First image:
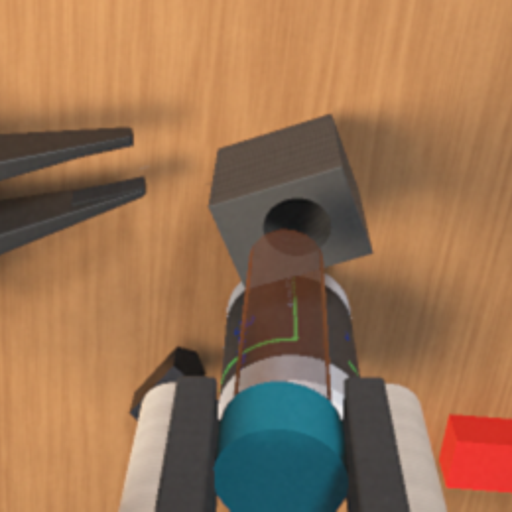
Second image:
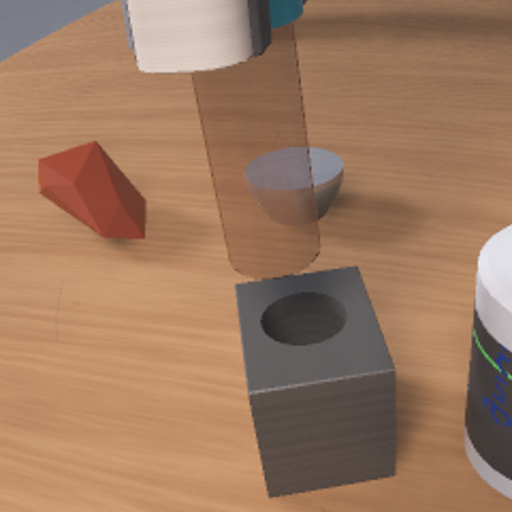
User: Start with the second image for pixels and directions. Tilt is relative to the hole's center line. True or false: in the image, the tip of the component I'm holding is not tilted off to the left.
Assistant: True
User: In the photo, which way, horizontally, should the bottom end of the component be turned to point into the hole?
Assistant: Left
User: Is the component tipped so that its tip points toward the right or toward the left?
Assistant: Its tip points toward the right.
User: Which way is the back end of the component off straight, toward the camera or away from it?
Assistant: Toward the camera, by 2°.
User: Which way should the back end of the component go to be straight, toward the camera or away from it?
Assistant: Away from the camera, by 2°.
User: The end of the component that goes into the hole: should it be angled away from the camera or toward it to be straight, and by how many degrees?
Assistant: Toward the camera, 2°
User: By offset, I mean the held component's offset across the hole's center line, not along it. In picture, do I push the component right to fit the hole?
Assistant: Yes
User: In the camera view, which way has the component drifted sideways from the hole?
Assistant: To the left
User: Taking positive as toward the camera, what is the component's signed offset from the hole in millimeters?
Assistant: +2.5 mm
